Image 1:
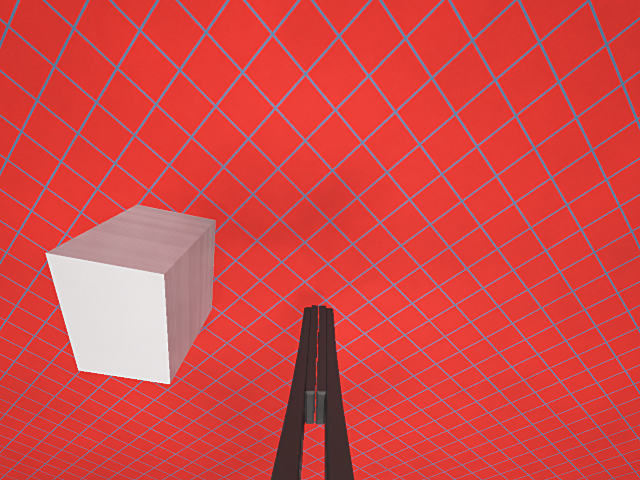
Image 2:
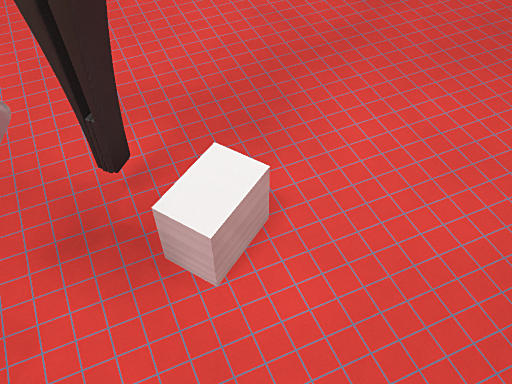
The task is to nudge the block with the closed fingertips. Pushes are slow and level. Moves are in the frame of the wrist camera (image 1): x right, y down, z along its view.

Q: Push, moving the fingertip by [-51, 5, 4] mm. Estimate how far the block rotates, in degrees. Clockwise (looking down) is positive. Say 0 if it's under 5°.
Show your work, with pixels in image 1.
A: The push goes from [318, 319] to [176, 330].
In image 1, it goes mostly left.
The center of mass is at [152, 289].
The push's line passes below the center of mass.
Pushing left, below the center of mass, turns it clockwise.
Answer: 25
